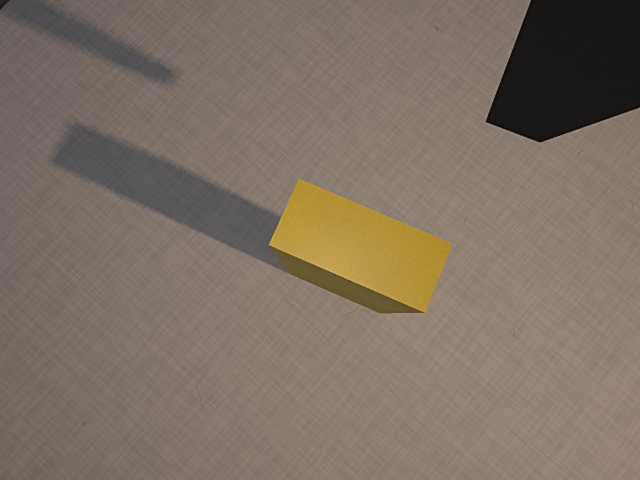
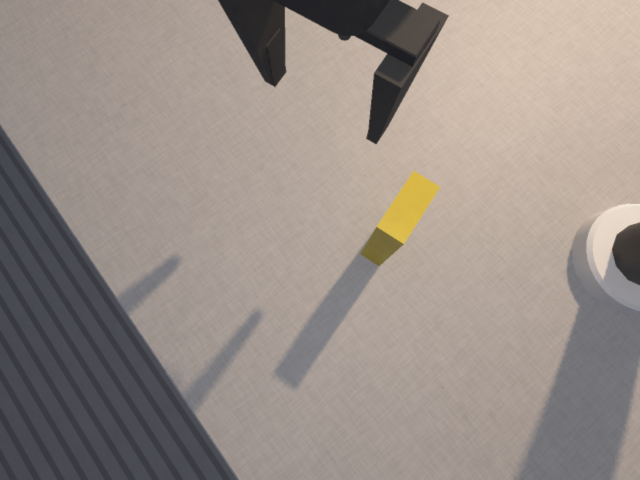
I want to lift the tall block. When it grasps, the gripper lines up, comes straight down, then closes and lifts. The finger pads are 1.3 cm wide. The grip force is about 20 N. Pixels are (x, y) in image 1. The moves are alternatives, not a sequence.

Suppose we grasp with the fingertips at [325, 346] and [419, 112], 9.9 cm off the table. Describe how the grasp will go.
The fingers miss it, and close on air.

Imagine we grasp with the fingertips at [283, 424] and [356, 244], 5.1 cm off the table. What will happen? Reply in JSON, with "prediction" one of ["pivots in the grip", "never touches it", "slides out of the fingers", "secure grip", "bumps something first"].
{"prediction": "bumps something first"}

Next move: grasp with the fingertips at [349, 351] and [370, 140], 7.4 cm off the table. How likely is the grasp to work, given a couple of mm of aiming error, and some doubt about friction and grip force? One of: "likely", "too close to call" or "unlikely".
likely

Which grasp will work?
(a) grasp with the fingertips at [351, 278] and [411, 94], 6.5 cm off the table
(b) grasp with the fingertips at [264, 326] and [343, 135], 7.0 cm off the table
(b)

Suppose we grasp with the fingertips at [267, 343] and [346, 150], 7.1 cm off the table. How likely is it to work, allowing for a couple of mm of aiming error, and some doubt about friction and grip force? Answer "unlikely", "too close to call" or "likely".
likely

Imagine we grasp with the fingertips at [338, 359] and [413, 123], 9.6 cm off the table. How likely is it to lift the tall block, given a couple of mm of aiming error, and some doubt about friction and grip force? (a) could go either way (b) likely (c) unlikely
a
